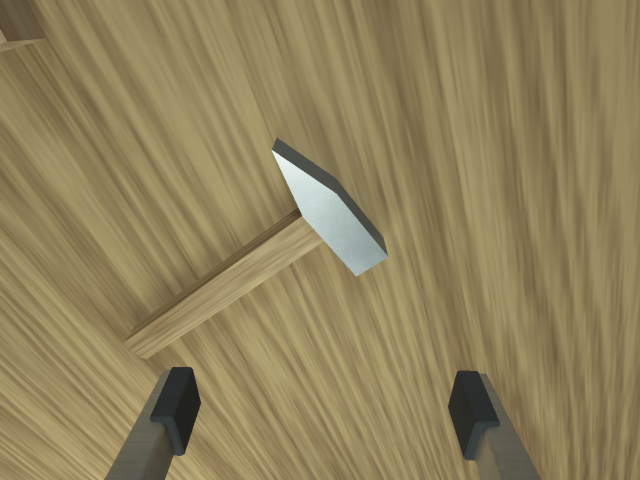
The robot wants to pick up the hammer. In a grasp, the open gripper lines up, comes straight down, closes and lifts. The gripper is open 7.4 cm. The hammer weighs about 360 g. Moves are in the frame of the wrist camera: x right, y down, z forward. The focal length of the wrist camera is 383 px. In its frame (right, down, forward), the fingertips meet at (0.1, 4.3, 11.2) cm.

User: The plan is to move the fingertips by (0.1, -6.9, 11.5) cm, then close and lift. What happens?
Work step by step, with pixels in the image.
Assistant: Open fingertips: (260, 195) and (386, 196)
Their height above the table: 1.0 cm
Way in: clear.
The fingers overlap it by 1.3 cm from their tips.
Width at the pads: 3.5 cm
Once gripped, the pads press on it about 10° from head-on.
Weight: about 360 g
Center of mass: (320, 224), 1.8 cm horizontally from the middle of where it's gripped
The pads can hold that.
Answer: It's held firmly, and lifts cleanly.
